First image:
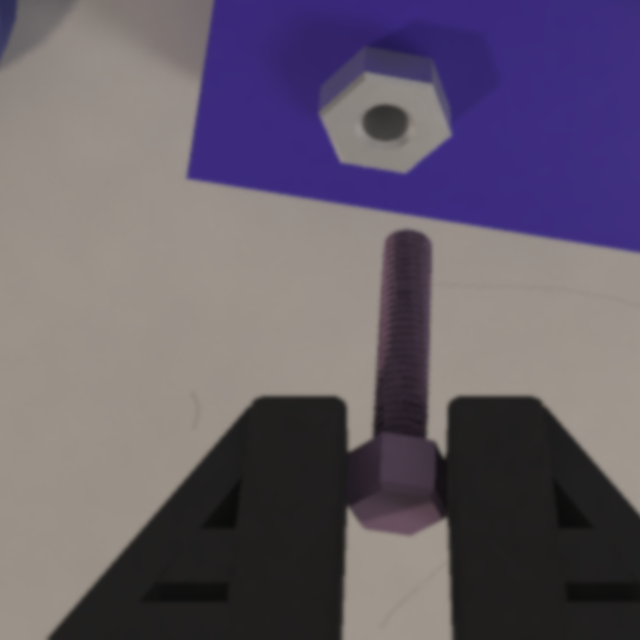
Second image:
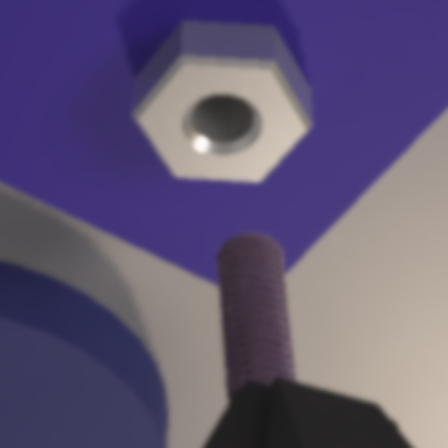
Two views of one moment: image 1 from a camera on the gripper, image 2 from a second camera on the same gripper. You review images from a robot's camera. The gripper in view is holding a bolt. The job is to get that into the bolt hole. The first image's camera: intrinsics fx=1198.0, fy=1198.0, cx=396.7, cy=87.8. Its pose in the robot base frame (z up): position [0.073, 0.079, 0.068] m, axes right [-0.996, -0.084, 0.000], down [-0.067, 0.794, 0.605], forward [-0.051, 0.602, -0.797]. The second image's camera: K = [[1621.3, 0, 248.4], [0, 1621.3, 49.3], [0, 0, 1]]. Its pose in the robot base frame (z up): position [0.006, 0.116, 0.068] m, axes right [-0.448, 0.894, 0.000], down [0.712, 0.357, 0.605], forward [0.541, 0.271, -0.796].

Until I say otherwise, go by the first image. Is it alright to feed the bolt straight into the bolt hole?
No. Tilt the bolt's back end 2 degrees to the right and 5 degrees toward the viewer, pivoting on its leading end. Move the bolt 2 mm to the left and 1 mm toward the viewer. Then guide it straight in.
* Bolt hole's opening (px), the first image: (385, 127)
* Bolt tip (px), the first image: (408, 243)
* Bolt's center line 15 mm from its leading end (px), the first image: (401, 406)
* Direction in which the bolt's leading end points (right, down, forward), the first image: [0.04, -0.67, 0.74]
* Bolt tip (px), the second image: (249, 253)
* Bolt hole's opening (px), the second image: (222, 124)
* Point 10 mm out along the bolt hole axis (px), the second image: (220, 229)
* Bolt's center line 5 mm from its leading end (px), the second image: (255, 319)
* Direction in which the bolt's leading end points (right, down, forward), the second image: [-0.07, -0.66, 0.75]
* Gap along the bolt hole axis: 13 mm
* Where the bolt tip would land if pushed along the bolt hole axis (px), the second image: (249, 108)
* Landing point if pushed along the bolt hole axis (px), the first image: (406, 137)
